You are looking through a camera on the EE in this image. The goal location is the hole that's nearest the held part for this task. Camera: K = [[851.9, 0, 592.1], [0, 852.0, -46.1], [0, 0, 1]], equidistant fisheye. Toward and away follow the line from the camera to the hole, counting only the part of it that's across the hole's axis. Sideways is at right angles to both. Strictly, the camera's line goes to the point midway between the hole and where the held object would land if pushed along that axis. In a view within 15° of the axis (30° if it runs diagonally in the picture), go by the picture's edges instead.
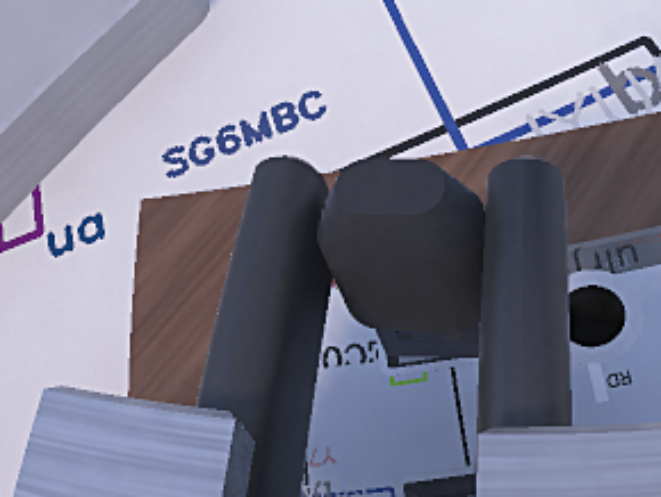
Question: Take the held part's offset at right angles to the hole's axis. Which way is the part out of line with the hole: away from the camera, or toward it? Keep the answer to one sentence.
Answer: It is out of line toward the camera.
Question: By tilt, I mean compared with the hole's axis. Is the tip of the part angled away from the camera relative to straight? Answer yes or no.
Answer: no
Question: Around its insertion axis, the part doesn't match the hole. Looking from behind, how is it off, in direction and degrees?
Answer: Clockwise by 9.8°
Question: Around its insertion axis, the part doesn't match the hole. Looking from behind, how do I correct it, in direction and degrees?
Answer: Counter-clockwise by 9.8°
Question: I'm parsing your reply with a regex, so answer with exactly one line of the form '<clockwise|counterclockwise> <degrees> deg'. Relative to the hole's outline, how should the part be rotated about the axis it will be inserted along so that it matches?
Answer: counterclockwise 9.8 deg
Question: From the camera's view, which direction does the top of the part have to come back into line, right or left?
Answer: Left
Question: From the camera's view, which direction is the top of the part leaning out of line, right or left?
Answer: Right
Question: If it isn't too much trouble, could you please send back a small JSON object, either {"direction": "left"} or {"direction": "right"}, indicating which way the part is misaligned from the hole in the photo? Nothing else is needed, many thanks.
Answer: {"direction": "right"}
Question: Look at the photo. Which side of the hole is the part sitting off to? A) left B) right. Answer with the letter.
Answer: B
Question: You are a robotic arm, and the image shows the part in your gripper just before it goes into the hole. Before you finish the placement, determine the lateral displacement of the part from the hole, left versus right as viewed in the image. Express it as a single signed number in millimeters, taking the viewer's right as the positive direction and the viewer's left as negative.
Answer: +0.9 mm
